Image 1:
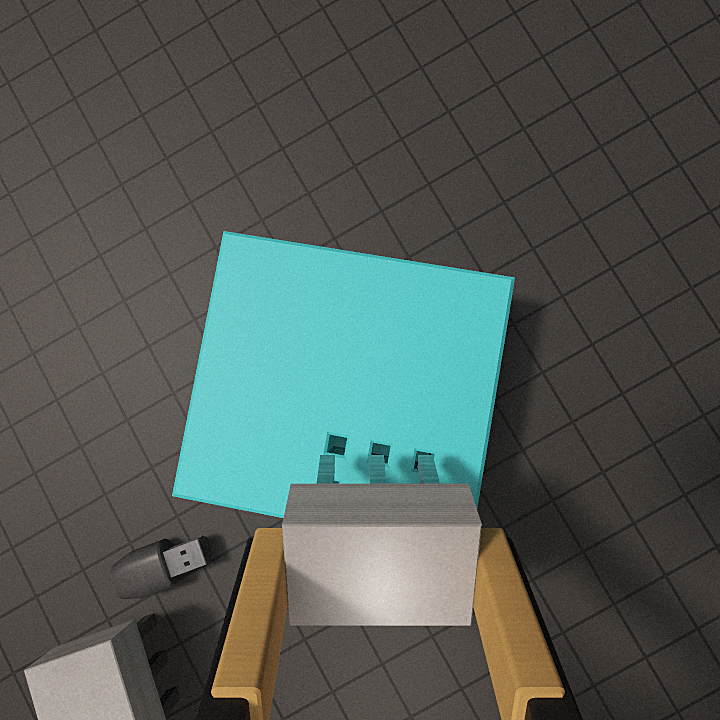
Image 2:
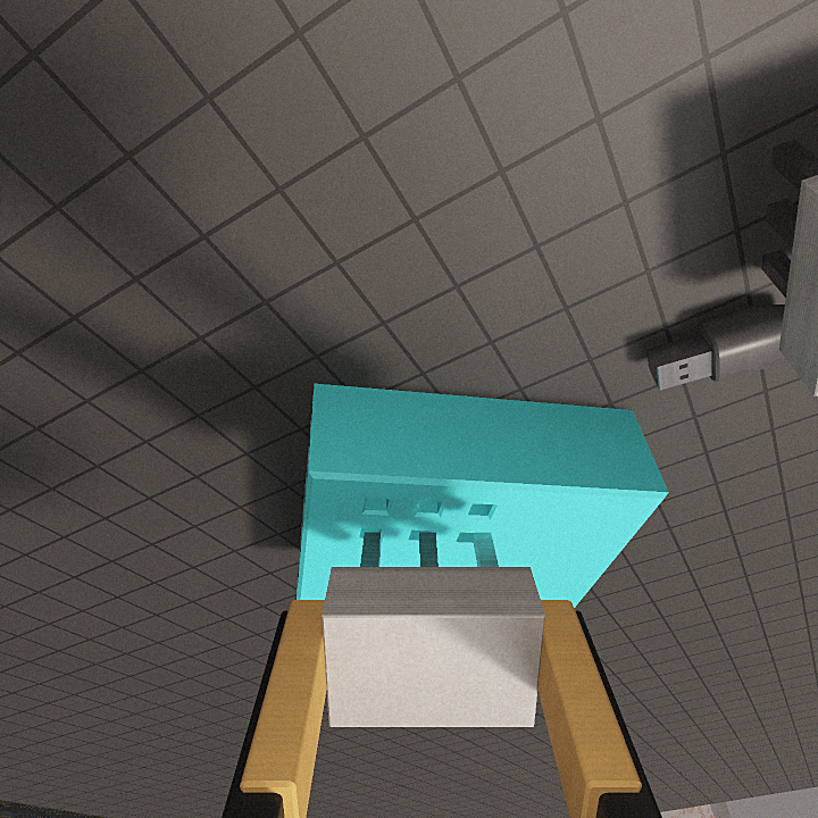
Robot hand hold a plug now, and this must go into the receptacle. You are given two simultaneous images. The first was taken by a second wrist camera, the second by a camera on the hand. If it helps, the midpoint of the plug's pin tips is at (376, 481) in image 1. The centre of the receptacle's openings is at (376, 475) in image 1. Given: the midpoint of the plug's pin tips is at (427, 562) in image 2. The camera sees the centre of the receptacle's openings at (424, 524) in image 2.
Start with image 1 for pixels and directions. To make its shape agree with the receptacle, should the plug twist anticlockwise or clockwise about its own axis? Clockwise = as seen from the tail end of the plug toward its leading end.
Clockwise

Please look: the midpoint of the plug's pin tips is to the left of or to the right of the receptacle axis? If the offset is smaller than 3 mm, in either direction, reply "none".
none

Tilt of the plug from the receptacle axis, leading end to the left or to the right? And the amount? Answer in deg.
3 degrees left

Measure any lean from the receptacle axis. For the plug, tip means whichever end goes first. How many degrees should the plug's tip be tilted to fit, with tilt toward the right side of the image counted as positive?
3°

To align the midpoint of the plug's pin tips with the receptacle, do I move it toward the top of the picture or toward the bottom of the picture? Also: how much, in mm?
0.0 mm

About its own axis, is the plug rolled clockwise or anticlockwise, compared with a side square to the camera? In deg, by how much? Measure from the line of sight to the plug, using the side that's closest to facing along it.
3 degrees clockwise

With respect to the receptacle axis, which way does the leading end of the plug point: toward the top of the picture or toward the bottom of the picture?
Up

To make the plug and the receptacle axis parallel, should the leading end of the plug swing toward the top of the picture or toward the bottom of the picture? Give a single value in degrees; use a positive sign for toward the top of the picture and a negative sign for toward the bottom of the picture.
-25
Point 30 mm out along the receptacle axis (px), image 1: (372, 497)
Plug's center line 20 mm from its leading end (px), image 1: (378, 535)
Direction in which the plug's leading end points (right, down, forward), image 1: [0.00, -0.36, 0.93]
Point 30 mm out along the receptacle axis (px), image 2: (436, 652)
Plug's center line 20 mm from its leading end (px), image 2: (430, 625)
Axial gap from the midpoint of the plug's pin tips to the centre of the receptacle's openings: 9.9 mm
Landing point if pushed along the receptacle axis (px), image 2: (423, 524)
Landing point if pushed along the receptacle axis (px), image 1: (377, 475)
